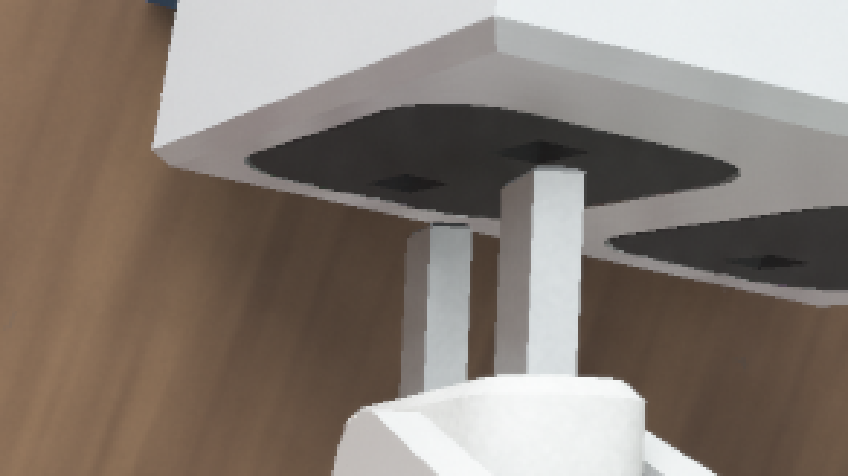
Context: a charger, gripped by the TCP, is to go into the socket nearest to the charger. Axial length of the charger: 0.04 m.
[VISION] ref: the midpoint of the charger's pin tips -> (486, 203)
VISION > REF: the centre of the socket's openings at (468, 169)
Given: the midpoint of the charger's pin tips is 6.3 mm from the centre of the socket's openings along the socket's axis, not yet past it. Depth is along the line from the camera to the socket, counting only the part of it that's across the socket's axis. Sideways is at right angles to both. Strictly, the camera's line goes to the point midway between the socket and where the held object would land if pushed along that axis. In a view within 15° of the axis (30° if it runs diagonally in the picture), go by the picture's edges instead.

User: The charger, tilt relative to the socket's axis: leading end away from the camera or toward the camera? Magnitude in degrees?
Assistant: 1 deg away
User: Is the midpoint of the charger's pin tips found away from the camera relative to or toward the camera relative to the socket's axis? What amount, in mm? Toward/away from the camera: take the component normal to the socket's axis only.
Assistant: 14.8 mm toward
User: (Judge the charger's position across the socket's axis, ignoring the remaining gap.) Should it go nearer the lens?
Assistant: No
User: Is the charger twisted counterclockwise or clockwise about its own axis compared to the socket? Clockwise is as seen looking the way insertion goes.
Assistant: counterclockwise
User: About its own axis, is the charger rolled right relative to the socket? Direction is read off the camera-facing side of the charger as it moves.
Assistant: no
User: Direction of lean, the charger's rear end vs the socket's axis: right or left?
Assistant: right
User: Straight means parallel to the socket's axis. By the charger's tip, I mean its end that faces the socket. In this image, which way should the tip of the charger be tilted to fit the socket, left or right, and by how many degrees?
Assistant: Right, 8 degrees
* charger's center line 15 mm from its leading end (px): (479, 369)
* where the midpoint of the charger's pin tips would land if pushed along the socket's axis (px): (499, 134)
